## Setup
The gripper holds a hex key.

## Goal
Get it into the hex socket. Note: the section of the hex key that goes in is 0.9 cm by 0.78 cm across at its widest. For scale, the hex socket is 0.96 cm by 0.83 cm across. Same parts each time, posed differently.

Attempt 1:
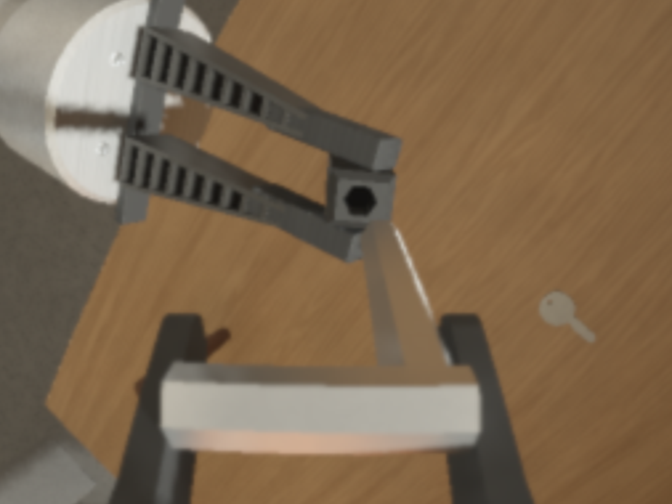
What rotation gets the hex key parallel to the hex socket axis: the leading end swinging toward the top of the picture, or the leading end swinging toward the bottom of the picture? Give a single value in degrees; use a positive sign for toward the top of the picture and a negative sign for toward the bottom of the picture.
1
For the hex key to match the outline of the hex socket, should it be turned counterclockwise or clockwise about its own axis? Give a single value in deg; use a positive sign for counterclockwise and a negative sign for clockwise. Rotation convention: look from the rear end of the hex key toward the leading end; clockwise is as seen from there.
-5
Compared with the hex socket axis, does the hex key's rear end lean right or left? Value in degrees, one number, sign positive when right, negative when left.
-1
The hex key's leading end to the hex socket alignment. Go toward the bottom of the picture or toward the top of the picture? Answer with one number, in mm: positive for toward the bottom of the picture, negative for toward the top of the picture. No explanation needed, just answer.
-2
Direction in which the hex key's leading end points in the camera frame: [0.03, -0.28, 0.96]

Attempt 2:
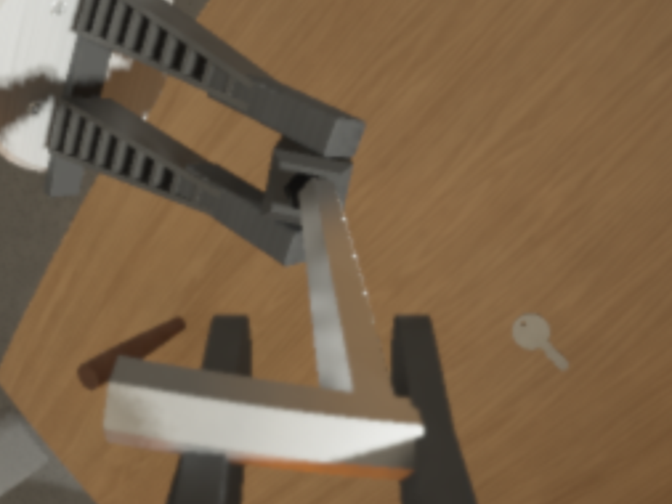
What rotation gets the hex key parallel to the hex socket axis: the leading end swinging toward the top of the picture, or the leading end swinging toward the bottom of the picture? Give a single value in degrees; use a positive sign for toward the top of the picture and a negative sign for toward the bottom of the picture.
-8
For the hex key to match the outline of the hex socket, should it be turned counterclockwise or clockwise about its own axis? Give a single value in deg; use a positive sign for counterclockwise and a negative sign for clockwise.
1
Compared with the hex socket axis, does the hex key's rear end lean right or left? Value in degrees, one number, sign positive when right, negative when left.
4
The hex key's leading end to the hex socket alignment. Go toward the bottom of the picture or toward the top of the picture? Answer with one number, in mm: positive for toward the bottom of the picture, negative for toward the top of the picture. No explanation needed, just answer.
-1
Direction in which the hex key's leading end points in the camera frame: [-0.07, -0.44, 0.90]

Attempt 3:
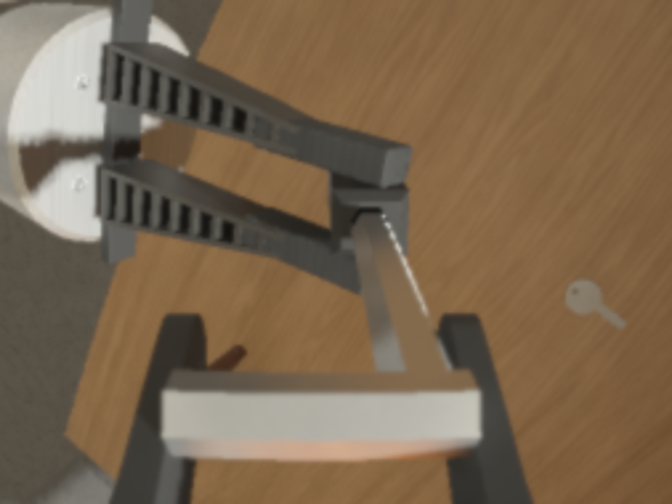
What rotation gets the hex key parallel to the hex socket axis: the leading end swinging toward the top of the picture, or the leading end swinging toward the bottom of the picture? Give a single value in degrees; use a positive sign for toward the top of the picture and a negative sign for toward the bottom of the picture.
0
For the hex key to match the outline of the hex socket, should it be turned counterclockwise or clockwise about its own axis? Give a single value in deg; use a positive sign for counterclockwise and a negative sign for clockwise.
0
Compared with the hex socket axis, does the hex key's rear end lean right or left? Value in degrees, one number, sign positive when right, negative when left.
0
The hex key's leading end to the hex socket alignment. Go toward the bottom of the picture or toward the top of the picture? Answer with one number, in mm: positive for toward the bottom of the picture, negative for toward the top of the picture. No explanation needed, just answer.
0
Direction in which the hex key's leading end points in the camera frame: [0.00, -0.31, 0.95]

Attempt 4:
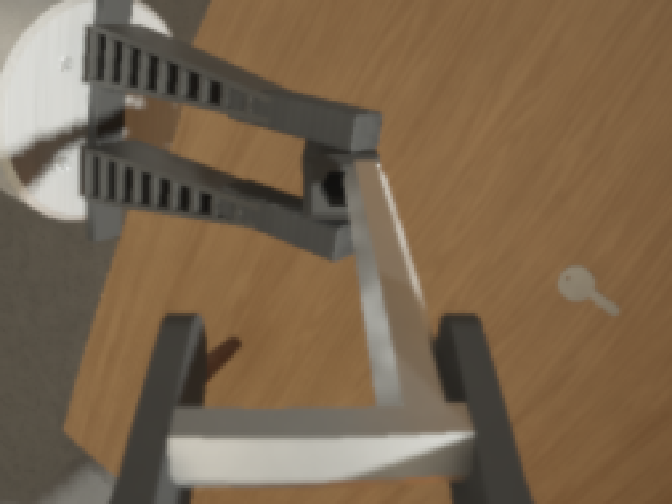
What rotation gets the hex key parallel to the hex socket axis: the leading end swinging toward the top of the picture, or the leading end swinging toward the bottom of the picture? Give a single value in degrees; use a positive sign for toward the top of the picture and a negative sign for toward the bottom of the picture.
-13
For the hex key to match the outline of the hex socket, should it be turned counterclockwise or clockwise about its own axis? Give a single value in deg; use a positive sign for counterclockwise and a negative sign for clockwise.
0
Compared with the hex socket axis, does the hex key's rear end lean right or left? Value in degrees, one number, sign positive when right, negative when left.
1
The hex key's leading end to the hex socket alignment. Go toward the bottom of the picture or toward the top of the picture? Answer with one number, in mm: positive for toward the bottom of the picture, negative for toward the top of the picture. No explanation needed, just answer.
4
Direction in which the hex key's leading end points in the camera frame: [-0.02, -0.50, 0.86]

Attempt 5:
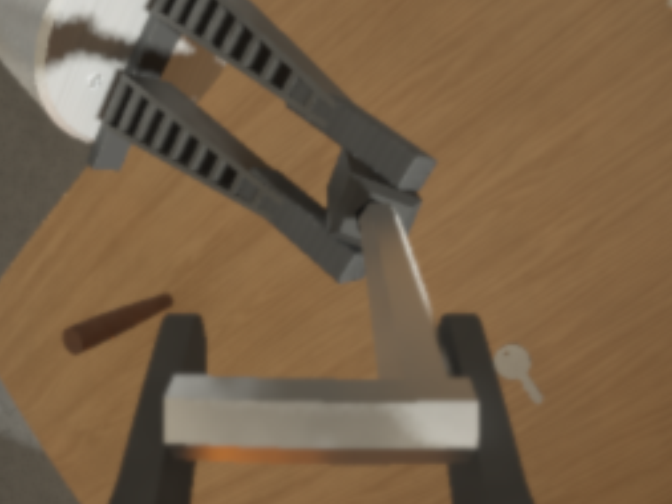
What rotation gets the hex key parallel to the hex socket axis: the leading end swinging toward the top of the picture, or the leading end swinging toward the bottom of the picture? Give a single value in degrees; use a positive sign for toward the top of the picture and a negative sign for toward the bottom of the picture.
-2
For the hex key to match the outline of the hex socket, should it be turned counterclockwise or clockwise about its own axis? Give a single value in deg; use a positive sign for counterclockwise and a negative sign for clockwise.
-21
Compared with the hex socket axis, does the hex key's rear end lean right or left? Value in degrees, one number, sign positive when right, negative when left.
-1
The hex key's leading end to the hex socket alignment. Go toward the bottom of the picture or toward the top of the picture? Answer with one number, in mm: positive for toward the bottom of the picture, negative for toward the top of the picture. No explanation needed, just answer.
1
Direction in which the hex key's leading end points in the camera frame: [0.02, -0.35, 0.94]

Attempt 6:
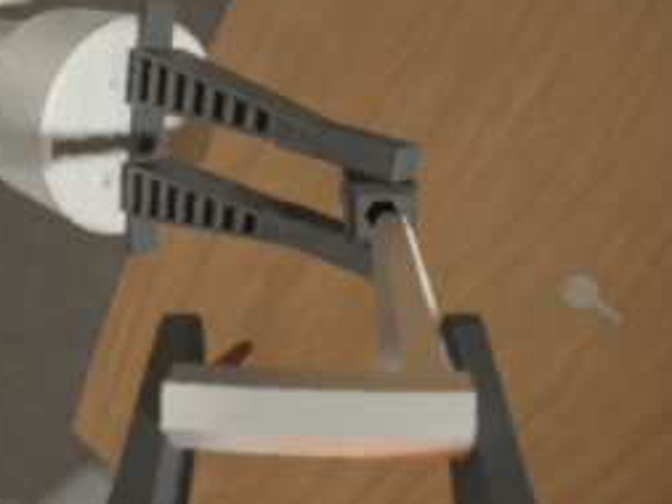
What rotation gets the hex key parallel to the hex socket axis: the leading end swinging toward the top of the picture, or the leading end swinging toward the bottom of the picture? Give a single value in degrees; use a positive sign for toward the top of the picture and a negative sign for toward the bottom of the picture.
0
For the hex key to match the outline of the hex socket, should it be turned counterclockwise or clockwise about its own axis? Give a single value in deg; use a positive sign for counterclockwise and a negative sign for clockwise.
0
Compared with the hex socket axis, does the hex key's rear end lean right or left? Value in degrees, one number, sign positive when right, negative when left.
-4
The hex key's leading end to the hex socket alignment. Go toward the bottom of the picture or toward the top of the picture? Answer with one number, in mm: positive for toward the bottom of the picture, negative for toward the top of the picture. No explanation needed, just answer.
1
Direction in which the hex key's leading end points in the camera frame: [0.06, -0.31, 0.95]
